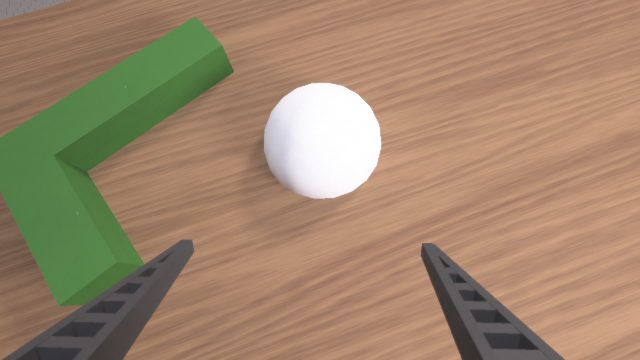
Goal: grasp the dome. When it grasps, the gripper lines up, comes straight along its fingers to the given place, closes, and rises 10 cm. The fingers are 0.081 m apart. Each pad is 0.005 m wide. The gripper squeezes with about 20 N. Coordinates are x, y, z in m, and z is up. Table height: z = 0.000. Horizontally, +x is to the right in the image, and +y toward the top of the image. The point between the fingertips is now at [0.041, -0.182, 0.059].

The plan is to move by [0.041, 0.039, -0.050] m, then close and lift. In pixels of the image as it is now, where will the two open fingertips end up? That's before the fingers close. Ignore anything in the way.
[315, 185] and [468, 186]

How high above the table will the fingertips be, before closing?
0.009 m

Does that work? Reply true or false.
false

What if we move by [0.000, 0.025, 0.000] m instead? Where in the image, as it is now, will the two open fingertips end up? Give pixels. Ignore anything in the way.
[201, 181] and [414, 182]

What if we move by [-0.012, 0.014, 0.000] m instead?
[166, 207] and [383, 209]

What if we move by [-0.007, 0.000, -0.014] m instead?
[189, 250] and [393, 254]

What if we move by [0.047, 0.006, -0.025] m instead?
[326, 238] and [517, 241]

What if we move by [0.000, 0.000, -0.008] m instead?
[202, 248] and [415, 252]

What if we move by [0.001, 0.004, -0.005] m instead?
[203, 237] and [419, 240]
